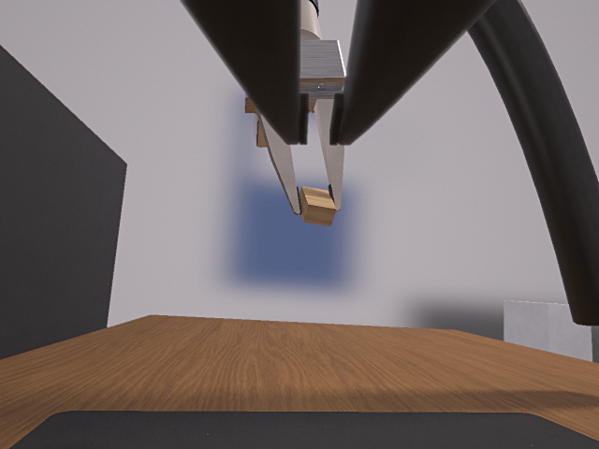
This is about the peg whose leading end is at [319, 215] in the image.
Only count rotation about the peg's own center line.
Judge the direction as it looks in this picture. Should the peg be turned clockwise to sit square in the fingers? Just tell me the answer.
no

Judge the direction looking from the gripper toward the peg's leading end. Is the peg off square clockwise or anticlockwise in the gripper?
anticlockwise

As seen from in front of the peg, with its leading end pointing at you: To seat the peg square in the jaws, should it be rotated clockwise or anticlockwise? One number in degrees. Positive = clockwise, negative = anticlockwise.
-13
